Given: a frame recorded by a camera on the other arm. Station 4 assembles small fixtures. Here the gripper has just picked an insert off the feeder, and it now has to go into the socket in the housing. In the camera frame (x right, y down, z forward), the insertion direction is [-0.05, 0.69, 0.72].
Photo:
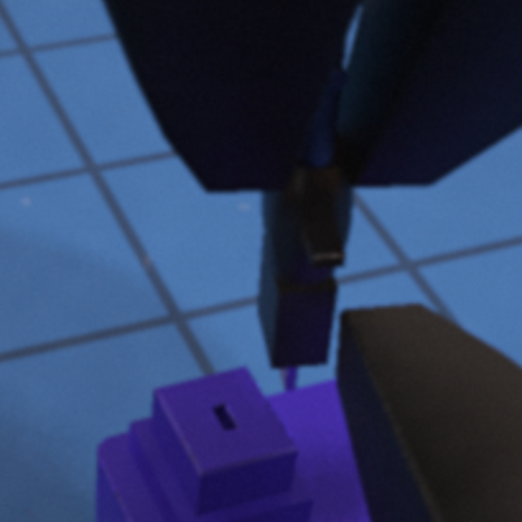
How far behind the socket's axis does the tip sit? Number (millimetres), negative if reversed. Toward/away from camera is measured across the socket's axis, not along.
-1
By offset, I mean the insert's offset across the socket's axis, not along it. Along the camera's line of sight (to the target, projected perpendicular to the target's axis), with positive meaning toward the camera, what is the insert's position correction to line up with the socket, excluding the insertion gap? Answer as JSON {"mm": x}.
{"mm": -1}
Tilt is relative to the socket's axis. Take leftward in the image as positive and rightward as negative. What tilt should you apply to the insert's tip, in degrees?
2°
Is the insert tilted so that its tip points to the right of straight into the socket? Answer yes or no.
yes
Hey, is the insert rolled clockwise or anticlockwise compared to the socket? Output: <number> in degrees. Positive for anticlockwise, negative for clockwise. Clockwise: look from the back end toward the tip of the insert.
-15
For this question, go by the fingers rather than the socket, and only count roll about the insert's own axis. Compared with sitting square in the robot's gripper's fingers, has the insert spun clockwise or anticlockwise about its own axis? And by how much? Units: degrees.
0°
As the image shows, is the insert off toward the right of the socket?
Yes
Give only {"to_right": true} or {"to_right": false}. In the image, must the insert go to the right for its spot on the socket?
{"to_right": false}
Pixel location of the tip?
[286, 378]
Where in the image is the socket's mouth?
[224, 416]
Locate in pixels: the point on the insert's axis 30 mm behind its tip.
[312, 149]
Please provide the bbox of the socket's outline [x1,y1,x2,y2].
[211, 403, 237, 430]
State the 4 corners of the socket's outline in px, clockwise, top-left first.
[211, 406], [223, 403], [237, 426], [225, 430]
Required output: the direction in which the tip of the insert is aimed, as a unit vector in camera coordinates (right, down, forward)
[-0.01, 0.68, 0.73]
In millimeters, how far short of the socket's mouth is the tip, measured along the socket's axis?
9 mm
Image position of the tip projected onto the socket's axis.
[231, 361]
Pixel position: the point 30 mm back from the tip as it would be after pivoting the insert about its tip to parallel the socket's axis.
[324, 147]
